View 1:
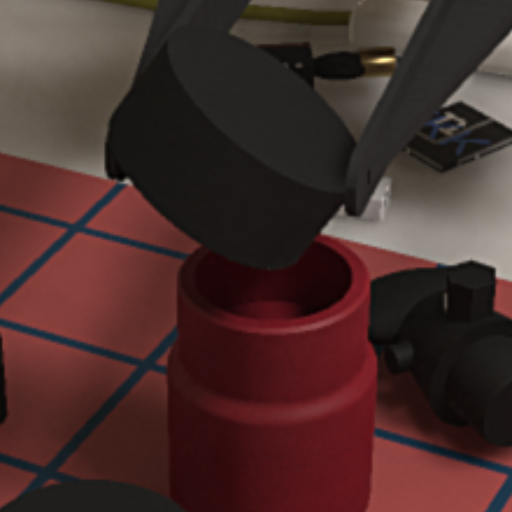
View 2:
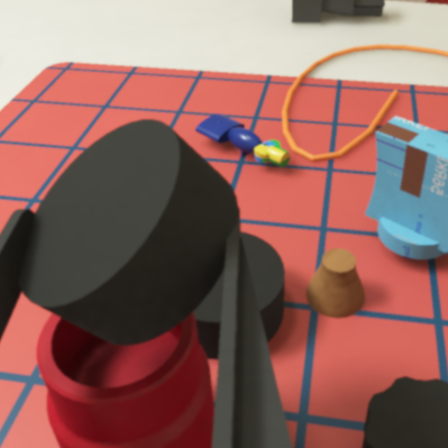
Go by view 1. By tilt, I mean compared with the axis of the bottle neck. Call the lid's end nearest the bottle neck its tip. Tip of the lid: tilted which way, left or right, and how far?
35° to the left

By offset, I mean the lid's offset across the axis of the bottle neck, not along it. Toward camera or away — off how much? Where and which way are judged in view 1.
1.7 mm toward the camera.

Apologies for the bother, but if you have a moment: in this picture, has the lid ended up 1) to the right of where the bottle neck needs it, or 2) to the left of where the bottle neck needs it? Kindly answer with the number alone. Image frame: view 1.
2

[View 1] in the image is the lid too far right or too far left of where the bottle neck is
too far left
